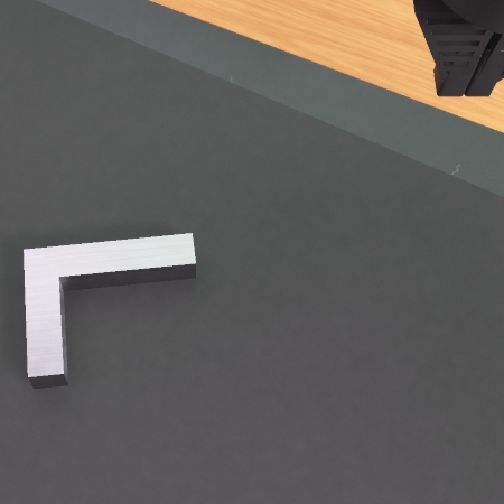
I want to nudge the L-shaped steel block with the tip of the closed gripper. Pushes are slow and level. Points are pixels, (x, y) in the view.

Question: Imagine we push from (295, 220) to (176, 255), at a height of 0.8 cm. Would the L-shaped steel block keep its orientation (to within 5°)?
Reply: Yes
